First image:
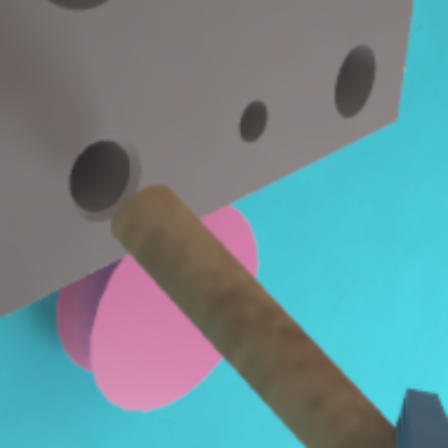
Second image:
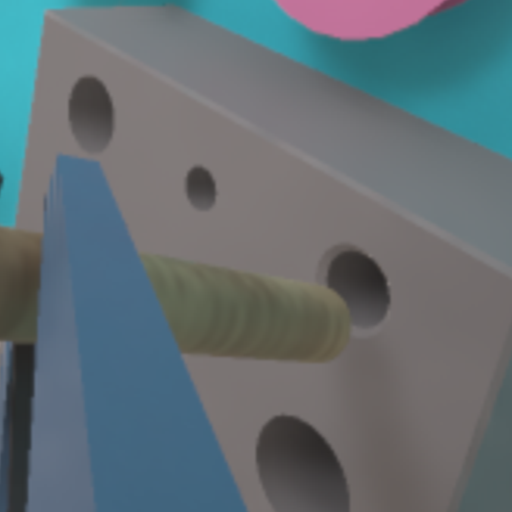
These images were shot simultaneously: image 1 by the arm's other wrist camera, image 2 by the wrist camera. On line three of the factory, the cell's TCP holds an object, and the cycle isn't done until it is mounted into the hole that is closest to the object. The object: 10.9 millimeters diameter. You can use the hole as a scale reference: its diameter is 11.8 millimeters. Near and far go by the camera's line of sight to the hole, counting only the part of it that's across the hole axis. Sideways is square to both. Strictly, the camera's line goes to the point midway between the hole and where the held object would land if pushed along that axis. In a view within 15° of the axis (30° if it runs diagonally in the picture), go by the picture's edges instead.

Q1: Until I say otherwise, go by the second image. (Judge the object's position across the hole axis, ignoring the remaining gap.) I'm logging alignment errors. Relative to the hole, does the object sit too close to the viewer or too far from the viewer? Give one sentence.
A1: It sits too close to the viewer.

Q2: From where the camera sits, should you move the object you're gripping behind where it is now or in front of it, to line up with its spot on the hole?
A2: Behind

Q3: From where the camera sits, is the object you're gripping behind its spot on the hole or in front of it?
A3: In front

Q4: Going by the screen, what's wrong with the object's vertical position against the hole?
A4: It's low

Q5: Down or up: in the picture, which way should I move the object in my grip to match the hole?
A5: up

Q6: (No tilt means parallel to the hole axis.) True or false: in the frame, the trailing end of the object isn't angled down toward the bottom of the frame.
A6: True

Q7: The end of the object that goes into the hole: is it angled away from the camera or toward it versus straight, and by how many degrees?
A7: Away from the camera, 19°
